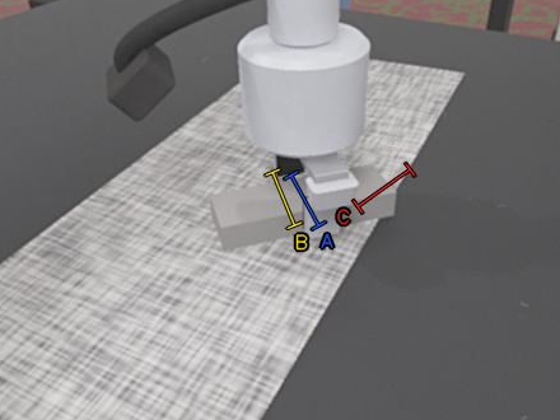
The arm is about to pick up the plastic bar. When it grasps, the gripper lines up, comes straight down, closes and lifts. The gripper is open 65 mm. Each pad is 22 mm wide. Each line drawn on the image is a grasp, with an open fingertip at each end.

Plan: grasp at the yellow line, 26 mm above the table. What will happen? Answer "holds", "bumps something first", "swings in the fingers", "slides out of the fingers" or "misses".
misses
